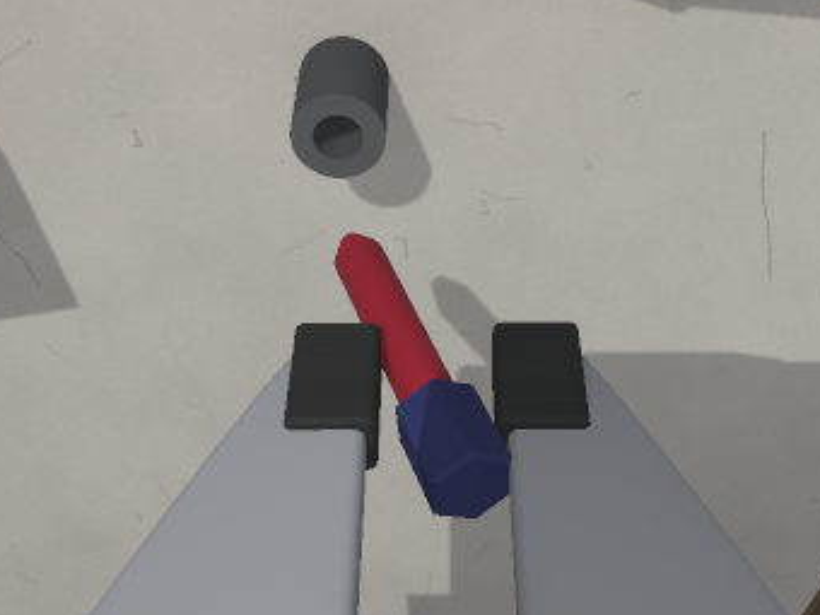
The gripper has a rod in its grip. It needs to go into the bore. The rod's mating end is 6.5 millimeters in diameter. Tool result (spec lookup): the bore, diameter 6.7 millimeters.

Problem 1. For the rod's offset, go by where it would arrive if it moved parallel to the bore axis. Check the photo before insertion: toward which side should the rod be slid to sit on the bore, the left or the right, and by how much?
The left, 2.9 mm

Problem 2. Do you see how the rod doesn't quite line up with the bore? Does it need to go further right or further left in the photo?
It needs to go further left.

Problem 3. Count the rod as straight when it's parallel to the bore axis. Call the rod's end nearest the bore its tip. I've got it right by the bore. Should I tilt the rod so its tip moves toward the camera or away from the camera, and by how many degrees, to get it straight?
Tip toward the camera, 3°

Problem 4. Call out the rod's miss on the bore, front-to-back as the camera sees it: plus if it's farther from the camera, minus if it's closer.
+6.2 mm

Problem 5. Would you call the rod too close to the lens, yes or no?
No

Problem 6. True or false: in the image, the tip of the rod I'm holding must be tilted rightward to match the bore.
True

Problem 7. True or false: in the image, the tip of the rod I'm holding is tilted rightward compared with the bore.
False

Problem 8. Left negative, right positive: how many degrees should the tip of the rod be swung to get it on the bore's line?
19°
